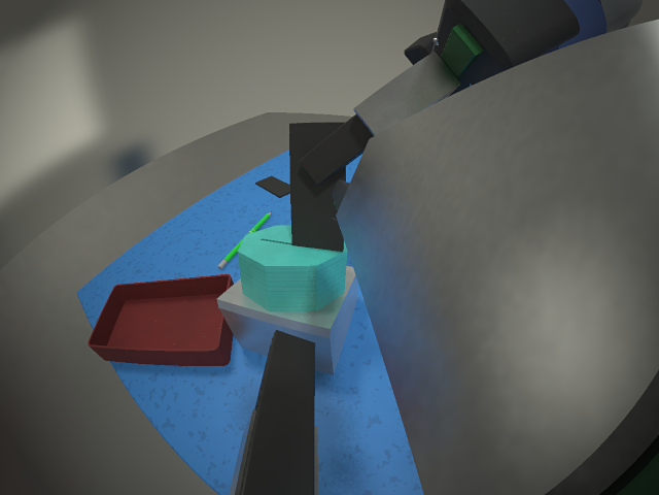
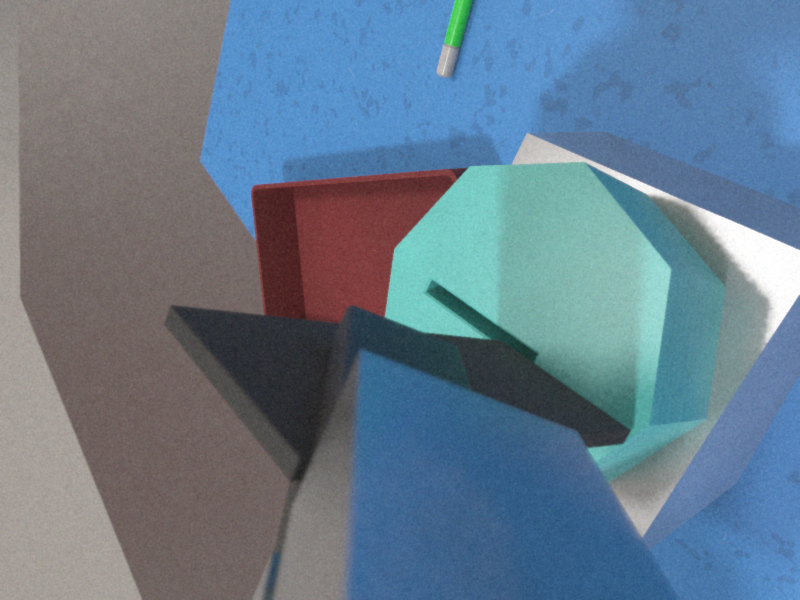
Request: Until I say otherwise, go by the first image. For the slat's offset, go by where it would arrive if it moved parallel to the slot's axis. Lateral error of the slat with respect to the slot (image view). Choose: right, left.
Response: Right
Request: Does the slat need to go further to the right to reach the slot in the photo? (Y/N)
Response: N
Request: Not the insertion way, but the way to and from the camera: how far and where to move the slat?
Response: 13 mm farther from the camera
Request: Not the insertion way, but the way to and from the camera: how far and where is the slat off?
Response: 13 mm too close to the camera
